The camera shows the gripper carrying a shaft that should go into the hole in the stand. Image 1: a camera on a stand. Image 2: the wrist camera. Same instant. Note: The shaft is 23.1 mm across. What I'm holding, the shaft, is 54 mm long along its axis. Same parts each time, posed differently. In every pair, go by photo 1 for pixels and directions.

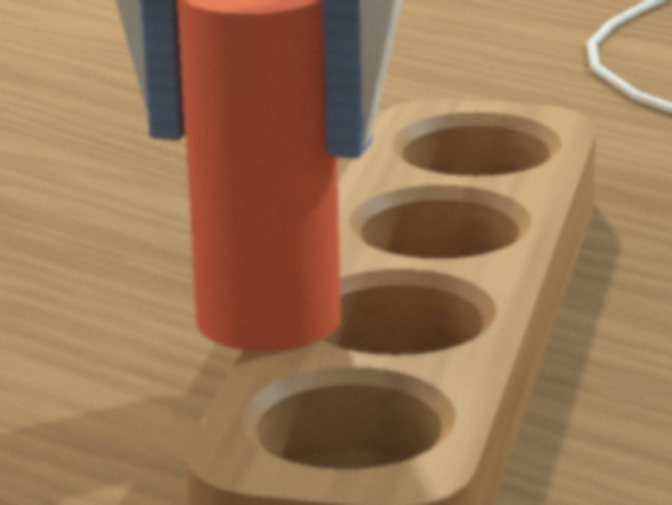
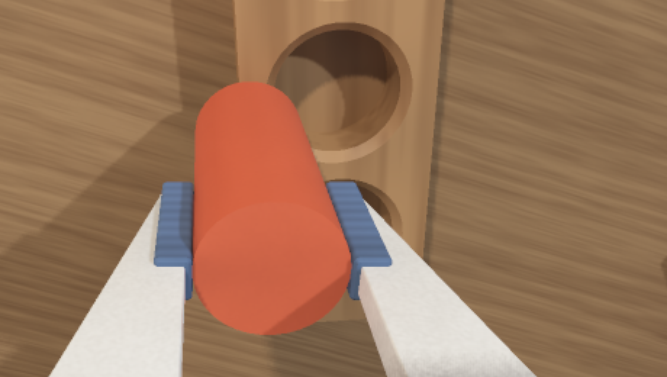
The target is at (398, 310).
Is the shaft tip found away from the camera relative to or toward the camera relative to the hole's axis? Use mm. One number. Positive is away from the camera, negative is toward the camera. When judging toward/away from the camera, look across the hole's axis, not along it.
-1.9

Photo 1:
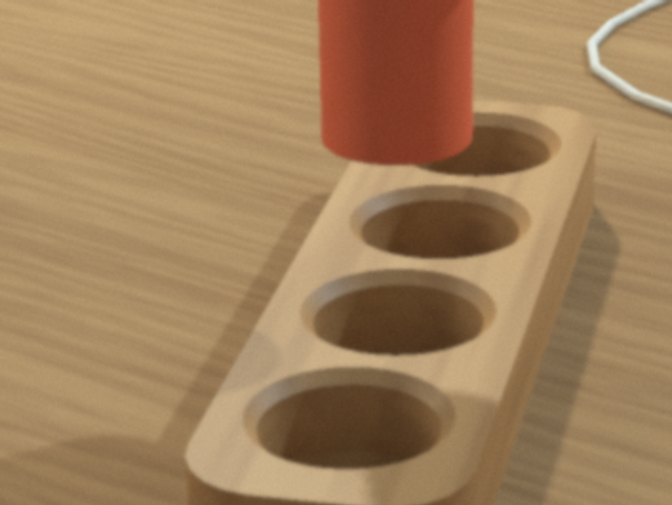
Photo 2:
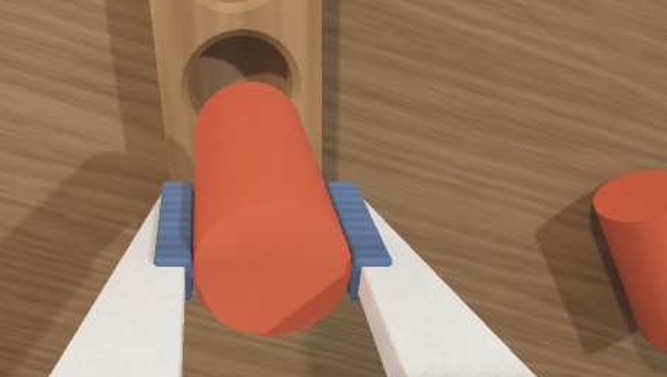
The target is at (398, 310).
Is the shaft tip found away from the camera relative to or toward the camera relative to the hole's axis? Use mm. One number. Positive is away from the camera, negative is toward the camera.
0.0

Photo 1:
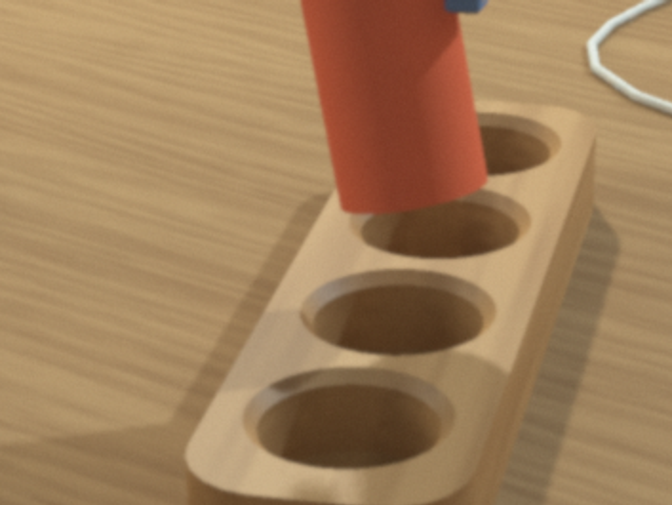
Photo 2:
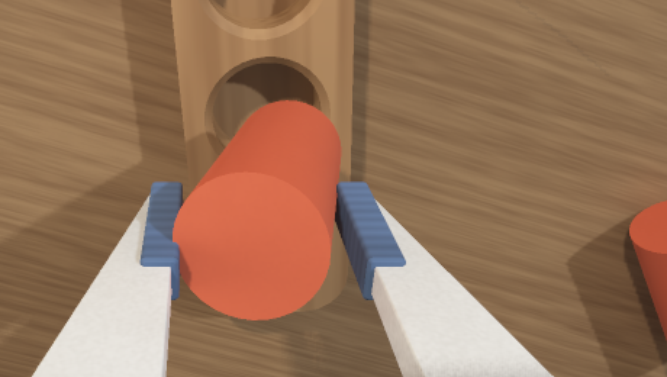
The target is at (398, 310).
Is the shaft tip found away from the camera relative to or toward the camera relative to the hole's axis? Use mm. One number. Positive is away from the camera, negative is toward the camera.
-0.9
